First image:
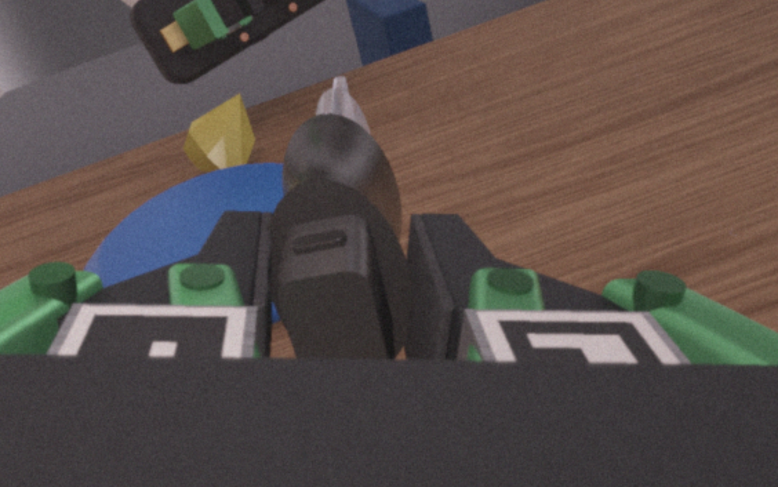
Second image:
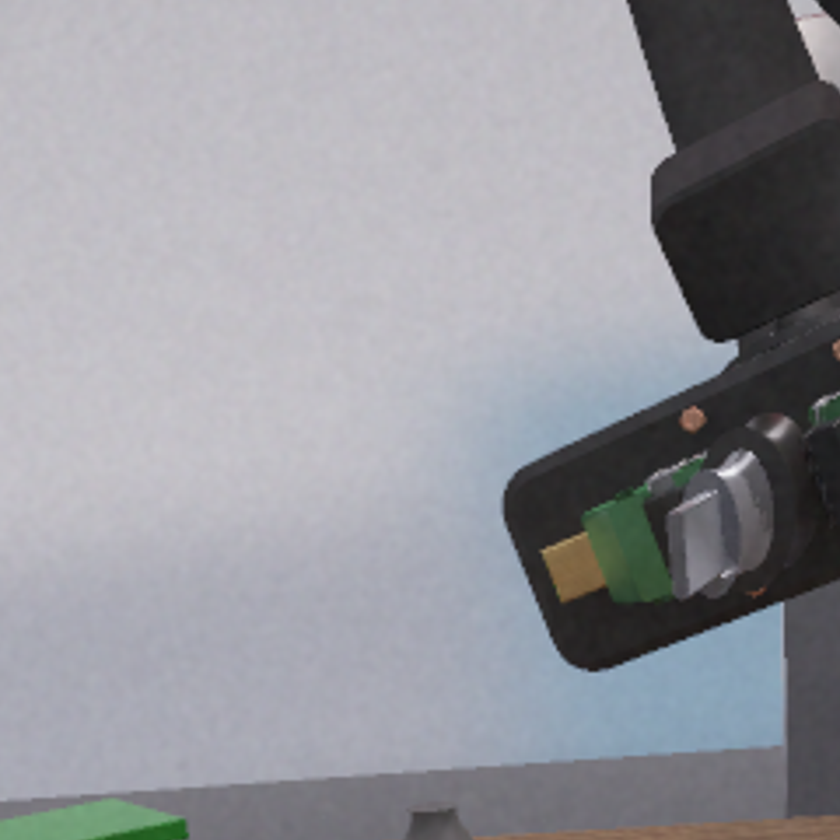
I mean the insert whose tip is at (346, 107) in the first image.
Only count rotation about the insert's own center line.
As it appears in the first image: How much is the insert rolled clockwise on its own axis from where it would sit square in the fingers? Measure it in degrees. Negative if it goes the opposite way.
-16
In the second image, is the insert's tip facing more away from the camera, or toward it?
Toward
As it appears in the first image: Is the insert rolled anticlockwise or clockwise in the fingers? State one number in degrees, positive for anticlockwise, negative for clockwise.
16
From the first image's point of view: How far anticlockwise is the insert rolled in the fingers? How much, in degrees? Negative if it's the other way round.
16
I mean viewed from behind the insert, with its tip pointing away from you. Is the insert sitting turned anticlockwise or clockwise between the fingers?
Anticlockwise
